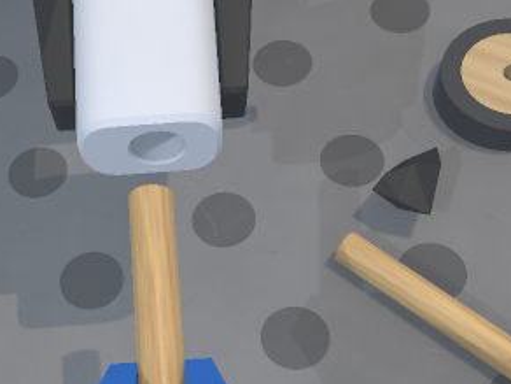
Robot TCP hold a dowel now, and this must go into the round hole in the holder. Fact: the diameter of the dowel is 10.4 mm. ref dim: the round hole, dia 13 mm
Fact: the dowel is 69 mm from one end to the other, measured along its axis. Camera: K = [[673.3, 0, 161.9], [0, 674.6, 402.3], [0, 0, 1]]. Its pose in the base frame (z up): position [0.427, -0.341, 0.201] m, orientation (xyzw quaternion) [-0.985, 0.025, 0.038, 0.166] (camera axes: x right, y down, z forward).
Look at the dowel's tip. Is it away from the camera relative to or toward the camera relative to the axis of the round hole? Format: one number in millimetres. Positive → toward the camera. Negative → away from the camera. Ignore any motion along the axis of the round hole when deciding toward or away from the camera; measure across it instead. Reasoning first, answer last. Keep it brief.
Leading end at [150, 194], round hole at [157, 148]
Gap along the axis ≈ 11.9 mm
Pushed straight in, it lands at [148, 146]
Its miss has a component of 2.1 px toward the camera
Scale that way ≈ 2.36 px/mm
Offset = 2.1 / 2.36 = 0.9 mm
Answer: 0.9

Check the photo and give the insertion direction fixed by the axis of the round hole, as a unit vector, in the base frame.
[0.00, 0.99, 0.15]

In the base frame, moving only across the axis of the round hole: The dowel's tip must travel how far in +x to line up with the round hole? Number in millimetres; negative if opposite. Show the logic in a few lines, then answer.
Move right ≈ 2.1 mm, along [1.00, 0.01, -0.06]
Move away from the camera ≈ 0.9 mm, along [-0.06, 0.15, -0.99]
x: 2.1 × 1.0 + 0.9 × -0.06 = 2.0 mm
Answer: 2.0

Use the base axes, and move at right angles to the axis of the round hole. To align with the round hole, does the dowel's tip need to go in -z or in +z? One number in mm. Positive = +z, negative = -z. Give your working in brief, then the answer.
Move right ≈ 2.1 mm, along [1.00, 0.01, -0.06]
Move away from the camera ≈ 0.9 mm, along [-0.06, 0.15, -0.99]
z: 2.1 × -0.06 + 0.9 × -0.99 = -1.0 mm
Answer: -1.0

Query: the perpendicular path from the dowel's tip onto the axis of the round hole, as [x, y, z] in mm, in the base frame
[2.1, 0.2, -1.0]

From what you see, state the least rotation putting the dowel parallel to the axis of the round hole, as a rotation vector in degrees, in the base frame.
[0, 0, -1]
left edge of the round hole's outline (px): [130, 149]
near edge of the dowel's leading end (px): [150, 184]
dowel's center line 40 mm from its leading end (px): [160, 362]
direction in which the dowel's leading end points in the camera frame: [-0.06, -0.98, 0.19]
